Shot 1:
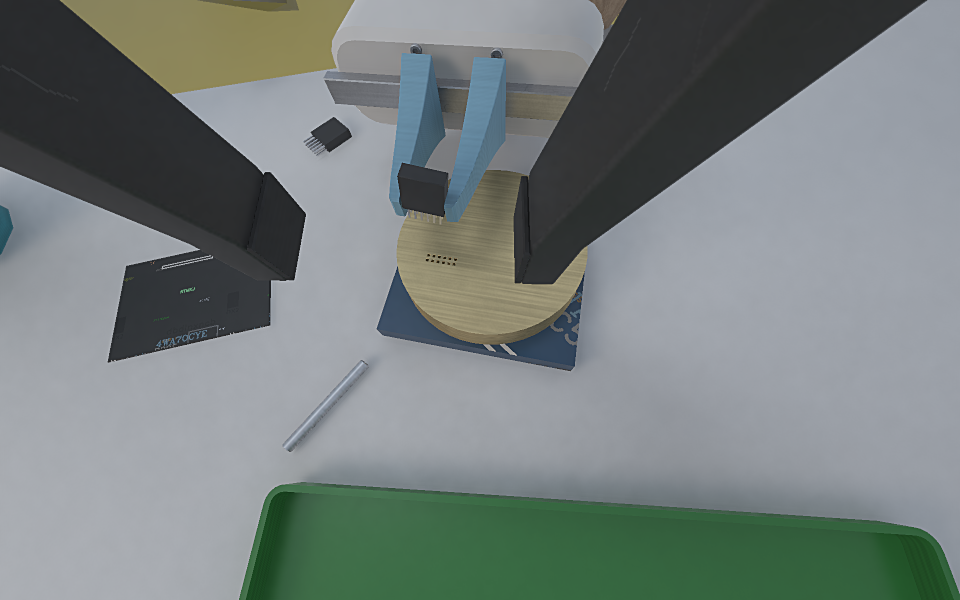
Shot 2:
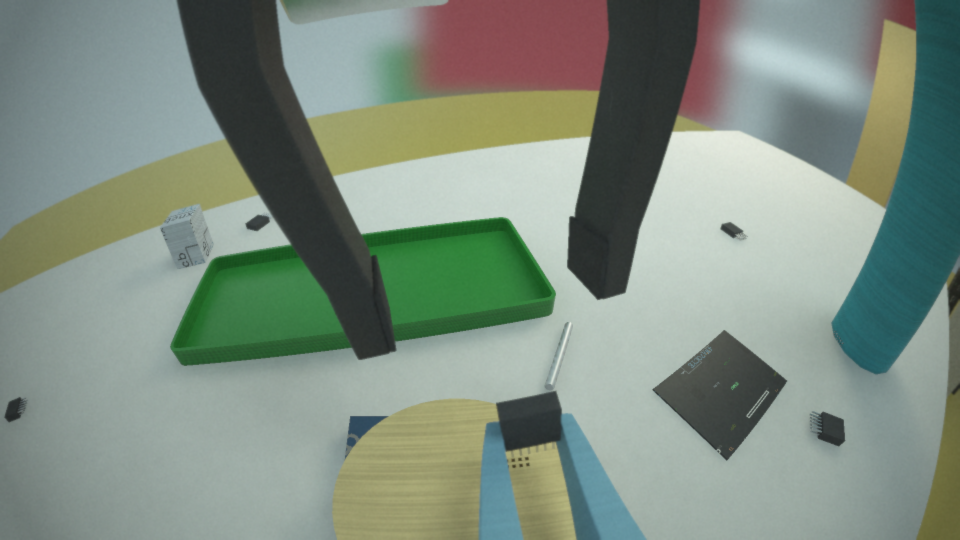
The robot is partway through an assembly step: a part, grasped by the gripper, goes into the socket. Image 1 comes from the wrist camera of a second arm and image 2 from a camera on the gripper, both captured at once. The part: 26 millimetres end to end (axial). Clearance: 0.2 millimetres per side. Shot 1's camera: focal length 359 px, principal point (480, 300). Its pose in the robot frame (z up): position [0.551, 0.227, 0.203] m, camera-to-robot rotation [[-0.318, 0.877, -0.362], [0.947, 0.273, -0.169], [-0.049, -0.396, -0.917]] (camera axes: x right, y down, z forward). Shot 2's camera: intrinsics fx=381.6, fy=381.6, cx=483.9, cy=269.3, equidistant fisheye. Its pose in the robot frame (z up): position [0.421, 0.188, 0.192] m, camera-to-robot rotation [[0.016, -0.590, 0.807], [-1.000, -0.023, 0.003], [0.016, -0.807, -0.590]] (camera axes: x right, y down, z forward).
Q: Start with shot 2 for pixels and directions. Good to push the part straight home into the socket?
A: Not yet. Tilt the part's tail end 8 degrees to the right and 3 degrees further from the camera, pivoting on its tip. Move the part 0.6 cm to the left and 0.4 cm further from the camera. Then guide it straight in.
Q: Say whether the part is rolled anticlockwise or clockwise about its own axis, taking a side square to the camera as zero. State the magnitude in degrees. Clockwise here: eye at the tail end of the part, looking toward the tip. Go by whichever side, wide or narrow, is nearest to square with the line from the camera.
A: Anticlockwise, 7 degrees
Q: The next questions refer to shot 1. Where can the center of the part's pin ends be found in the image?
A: (425, 217)
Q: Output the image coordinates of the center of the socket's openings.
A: (441, 259)
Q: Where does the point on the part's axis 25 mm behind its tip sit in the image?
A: (423, 175)
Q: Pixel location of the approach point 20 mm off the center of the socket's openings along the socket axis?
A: (433, 234)
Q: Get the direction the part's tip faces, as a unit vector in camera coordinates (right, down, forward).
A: [-0.10, 0.36, 0.93]
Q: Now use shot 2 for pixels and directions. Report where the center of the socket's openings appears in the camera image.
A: (510, 463)
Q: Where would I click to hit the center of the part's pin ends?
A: (532, 448)
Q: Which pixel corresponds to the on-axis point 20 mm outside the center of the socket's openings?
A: (514, 438)
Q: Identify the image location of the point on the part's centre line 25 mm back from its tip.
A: (528, 407)
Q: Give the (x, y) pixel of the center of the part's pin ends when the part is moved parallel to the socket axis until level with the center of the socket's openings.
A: (525, 476)
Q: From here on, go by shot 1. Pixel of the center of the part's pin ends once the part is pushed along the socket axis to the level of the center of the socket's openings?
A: (434, 247)
